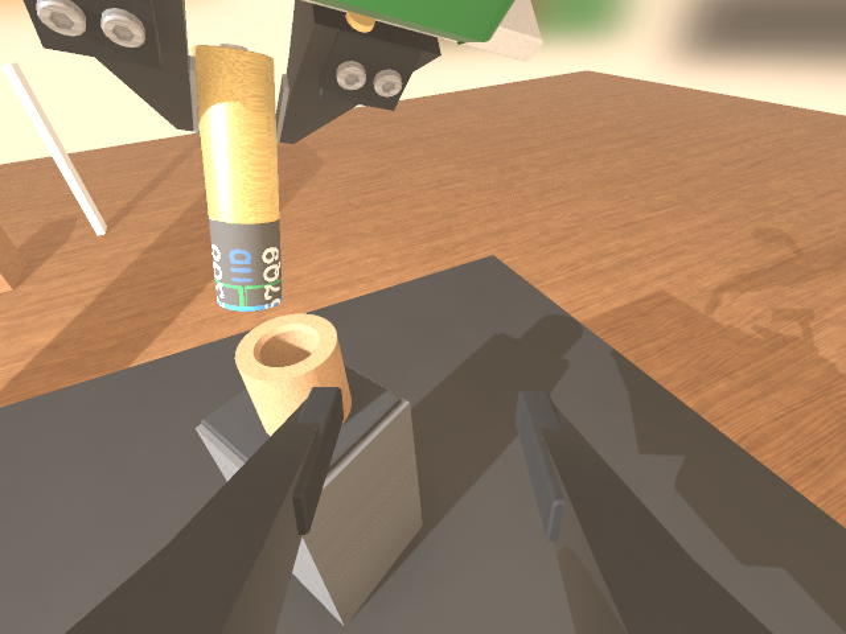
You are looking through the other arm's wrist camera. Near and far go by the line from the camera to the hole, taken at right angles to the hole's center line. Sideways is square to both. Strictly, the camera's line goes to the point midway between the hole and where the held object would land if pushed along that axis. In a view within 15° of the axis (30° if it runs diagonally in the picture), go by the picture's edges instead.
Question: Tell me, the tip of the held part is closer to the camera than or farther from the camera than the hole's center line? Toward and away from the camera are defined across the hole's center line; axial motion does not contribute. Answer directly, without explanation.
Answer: closer

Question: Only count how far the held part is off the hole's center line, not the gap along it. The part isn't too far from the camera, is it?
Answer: No, it isn't.

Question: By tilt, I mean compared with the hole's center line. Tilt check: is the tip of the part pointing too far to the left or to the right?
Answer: left

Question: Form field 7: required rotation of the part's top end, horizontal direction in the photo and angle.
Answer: Left, 14°

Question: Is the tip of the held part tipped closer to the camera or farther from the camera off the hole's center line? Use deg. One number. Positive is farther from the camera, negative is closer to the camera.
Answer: -9

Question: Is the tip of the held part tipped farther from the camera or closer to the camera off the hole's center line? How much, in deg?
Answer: 9° closer

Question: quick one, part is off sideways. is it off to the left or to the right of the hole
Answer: to the left

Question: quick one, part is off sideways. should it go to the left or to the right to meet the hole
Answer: to the right
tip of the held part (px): (250, 300)
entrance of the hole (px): (286, 344)
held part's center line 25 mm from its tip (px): (245, 217)
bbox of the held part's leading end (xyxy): [217, 289, 282, 312]
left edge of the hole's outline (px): (258, 353)
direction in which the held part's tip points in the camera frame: [-0.10, 0.91, 0.40]
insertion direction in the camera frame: [0.05, 0.79, 0.62]
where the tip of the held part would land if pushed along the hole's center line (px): (270, 354)
